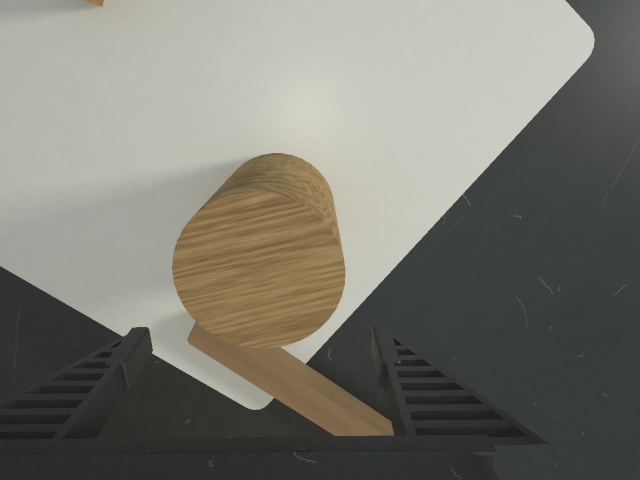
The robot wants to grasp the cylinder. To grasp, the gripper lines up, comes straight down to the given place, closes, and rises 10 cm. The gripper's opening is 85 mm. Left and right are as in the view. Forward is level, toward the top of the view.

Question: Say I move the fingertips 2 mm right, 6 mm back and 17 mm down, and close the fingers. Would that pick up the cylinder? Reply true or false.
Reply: false
